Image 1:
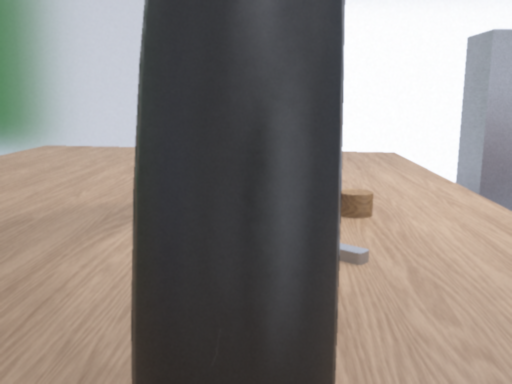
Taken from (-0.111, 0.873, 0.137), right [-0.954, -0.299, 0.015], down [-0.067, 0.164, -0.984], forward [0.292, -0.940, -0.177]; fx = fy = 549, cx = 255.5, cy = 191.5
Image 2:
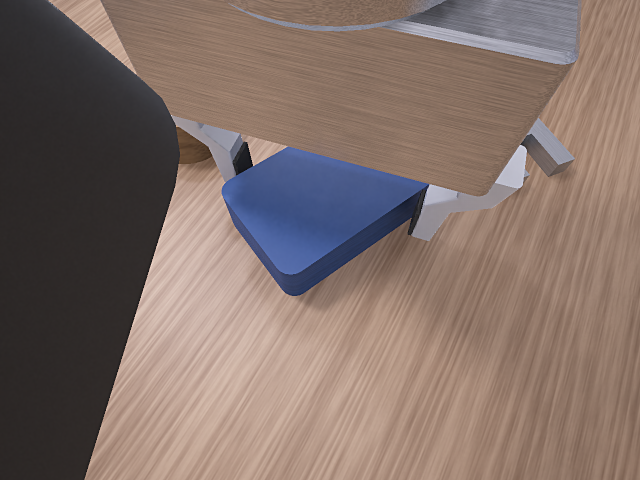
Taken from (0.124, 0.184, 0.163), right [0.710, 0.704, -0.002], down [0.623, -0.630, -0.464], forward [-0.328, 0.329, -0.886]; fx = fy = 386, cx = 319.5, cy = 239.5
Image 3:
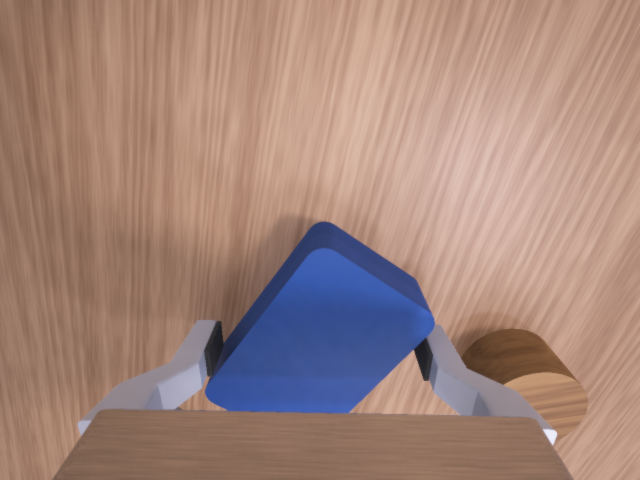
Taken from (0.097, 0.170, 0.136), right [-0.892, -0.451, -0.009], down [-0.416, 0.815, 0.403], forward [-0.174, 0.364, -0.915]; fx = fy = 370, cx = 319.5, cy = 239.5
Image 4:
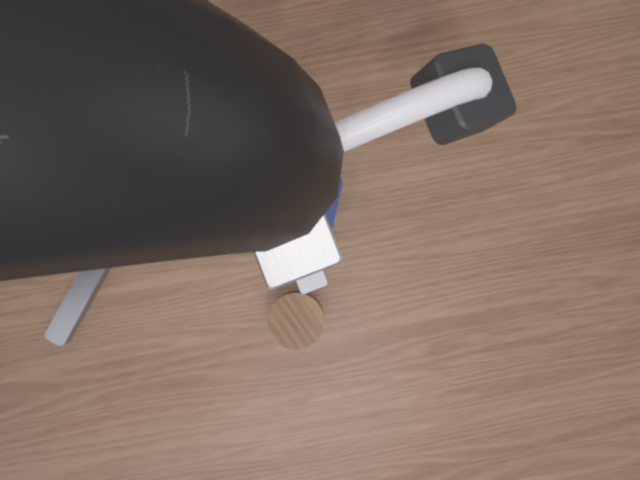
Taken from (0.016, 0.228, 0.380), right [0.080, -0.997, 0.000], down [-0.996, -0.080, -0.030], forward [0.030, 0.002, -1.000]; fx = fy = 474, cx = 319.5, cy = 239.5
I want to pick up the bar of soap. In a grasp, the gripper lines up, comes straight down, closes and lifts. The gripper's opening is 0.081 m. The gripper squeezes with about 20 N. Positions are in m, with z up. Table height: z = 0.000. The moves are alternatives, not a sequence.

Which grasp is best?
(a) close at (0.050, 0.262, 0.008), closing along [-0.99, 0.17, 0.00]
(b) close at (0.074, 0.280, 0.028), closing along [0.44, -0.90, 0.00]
(a)

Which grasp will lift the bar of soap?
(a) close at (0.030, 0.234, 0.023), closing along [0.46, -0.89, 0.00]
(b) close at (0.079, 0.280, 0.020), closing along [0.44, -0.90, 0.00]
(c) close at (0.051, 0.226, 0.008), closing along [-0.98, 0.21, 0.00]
(c)

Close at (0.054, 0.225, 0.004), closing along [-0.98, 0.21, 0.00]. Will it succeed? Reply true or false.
true

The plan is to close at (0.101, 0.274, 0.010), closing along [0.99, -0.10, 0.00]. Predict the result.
A finger hits the bar of soap on the way in.

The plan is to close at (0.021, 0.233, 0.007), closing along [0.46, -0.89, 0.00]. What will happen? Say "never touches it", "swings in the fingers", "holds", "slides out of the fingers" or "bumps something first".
slides out of the fingers

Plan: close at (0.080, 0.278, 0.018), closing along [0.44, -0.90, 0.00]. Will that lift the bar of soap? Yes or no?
No

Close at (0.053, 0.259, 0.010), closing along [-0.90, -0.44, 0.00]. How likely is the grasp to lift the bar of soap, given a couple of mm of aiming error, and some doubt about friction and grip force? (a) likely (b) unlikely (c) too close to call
c

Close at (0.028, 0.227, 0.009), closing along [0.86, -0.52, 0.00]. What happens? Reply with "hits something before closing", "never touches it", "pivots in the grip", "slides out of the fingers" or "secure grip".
hits something before closing

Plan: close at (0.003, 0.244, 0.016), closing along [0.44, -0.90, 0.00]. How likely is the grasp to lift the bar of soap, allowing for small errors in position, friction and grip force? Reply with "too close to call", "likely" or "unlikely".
unlikely
